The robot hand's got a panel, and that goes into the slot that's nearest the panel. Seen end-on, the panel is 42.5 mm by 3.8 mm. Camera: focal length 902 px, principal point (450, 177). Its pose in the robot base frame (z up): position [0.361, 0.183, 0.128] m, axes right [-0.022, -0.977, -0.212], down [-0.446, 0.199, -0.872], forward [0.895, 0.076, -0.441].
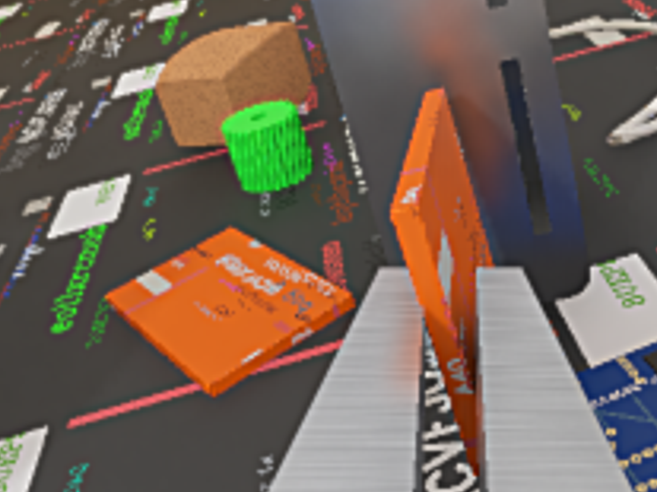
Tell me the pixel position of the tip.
(462, 186)
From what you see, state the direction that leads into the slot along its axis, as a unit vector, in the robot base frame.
[1.00, -0.02, 0.00]
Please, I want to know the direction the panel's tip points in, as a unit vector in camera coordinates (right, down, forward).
[0.04, -0.32, 0.95]
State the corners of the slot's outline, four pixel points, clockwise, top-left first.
(499, 61), (518, 57), (551, 232), (534, 235)
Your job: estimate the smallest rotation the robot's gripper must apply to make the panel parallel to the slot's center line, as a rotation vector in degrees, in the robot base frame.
[0, -8, 1]
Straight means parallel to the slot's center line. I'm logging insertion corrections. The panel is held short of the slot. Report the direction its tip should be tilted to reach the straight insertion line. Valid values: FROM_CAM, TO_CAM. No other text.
TO_CAM
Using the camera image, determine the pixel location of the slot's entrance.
(526, 150)
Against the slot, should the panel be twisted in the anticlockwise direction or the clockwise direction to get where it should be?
clockwise
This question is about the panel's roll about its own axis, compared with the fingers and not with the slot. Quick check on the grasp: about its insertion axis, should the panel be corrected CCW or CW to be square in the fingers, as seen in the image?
CW
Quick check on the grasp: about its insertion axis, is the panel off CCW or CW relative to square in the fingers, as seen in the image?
CCW
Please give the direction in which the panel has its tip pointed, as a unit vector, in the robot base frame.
[0.99, -0.03, -0.14]
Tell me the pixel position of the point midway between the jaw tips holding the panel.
(450, 302)
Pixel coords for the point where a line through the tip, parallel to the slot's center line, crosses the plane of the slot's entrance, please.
(461, 162)
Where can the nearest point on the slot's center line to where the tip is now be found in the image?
(530, 174)
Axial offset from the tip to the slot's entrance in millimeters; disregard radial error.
11.3 mm
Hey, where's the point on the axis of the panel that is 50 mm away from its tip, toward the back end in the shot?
(452, 291)
